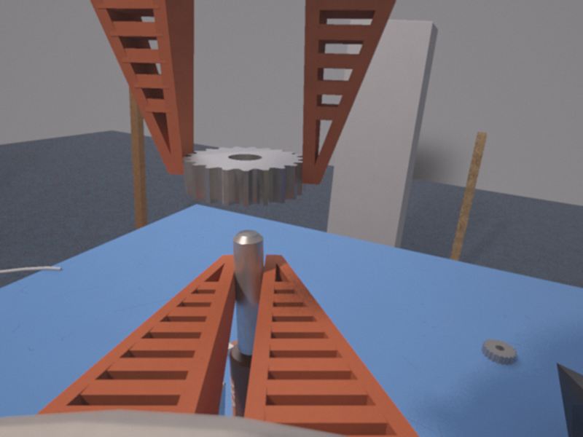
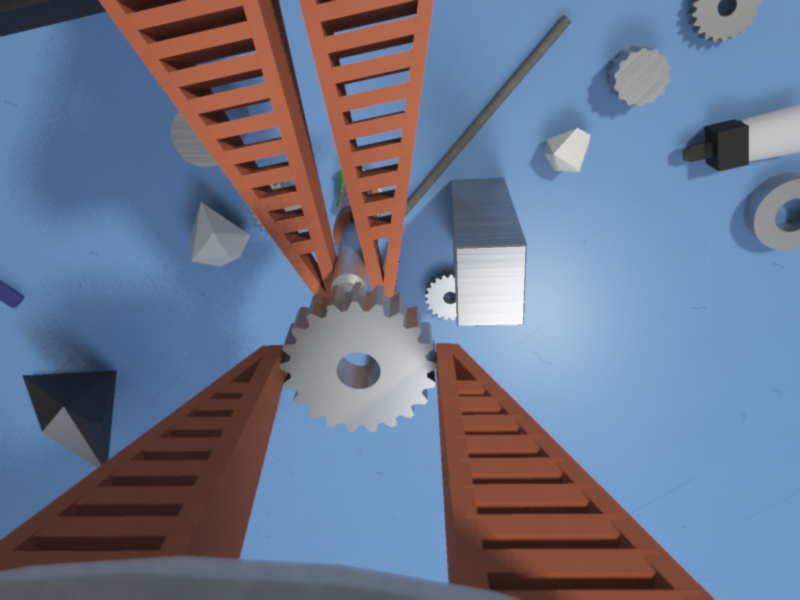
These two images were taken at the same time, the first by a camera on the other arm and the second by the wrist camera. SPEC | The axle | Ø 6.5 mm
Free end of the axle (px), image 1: (247, 233)
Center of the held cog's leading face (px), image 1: (245, 188)
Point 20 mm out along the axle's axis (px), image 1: (244, 137)
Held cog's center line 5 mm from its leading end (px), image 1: (245, 166)
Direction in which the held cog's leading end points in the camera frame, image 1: [-0.03, 0.94, 0.33]
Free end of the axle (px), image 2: (348, 292)
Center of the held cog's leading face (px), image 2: (361, 348)
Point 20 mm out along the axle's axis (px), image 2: (340, 351)
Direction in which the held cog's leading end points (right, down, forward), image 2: [0.01, -0.46, 0.89]
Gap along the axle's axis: 7.7 mm
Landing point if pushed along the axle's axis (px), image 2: (363, 326)
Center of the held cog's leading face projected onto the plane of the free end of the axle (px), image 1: (246, 221)
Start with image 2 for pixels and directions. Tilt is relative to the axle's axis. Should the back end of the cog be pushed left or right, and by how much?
Right, 2°
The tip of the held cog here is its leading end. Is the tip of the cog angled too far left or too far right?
Too far right
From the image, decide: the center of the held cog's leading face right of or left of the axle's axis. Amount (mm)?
3.4 mm right
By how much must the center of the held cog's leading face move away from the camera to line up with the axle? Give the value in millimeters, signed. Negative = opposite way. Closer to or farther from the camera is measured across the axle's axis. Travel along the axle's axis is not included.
-6.9
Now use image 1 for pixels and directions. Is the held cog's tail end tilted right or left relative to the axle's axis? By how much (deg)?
2° right
